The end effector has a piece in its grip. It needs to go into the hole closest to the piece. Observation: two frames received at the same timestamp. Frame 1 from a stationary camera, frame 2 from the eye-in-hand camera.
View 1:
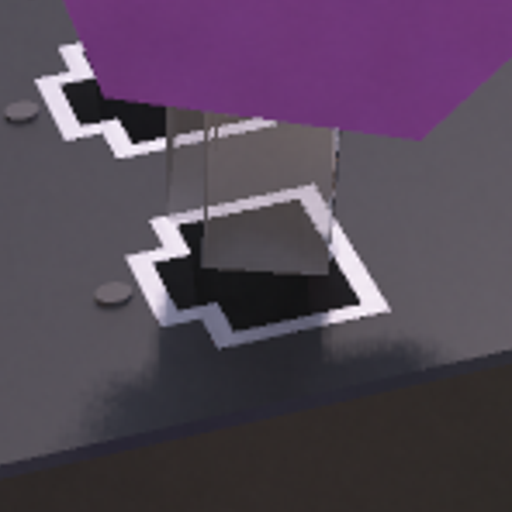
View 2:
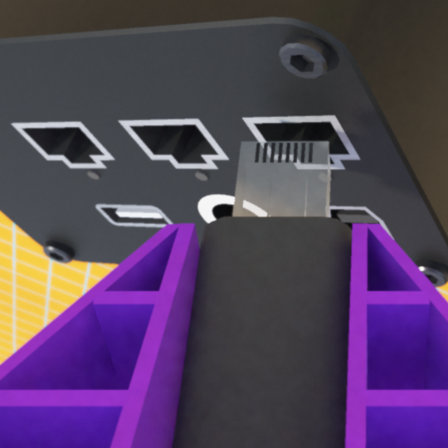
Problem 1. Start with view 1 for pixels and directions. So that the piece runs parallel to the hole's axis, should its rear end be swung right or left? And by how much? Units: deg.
5° left

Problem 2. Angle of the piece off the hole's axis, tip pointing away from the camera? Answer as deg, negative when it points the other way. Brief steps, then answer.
If it were straight, the piece would be seen about 60° from end-on
It's seen about 44° from end-on
Its rear end leans 60 - 44 = 16° towards the camera, so its tip points away from the camera
Final answer: 16

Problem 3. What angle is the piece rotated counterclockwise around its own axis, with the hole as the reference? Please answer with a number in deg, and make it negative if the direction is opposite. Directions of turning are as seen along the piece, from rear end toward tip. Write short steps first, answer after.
Across its tip, its midline runs from (190, 191) to (354, 201)
Matched to the hole, that would run from (193, 211) to (351, 180)
So it's rolled about 20° clockwise
Final answer: -20

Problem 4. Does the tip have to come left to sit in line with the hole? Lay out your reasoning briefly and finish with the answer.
Tip at (272, 196), hole at (267, 264)
Gap along the axis ≈ 3.8 mm
Pushed straight in, it lands at (278, 256)
Its miss has a component of 12.4 px right
Scale that way ≈ 18.55 px/mm
Offset = 12.4 / 18.55 = 0.7 mm
Final answer: Yes

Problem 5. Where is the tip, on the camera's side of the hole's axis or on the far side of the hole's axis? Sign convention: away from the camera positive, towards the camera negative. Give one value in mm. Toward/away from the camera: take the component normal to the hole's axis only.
0.8

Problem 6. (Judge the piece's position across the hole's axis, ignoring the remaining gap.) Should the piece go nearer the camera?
Yes

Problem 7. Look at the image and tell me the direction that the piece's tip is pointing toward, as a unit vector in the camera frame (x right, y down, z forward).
[-0.03, 0.66, 0.75]

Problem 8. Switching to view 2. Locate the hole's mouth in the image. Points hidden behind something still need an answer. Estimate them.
(301, 138)

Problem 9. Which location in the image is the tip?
(286, 156)

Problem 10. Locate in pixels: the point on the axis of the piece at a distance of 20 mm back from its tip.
(277, 278)

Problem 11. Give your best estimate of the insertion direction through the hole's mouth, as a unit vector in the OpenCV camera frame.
[0.27, -0.83, 0.49]

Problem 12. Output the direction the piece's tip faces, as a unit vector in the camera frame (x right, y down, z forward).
[0.00, -0.79, 0.61]

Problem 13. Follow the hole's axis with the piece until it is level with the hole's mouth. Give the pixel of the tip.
(295, 134)

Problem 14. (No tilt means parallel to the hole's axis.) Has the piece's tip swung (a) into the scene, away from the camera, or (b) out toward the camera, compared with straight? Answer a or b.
a

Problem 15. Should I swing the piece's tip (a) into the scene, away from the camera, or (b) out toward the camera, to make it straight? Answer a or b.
b
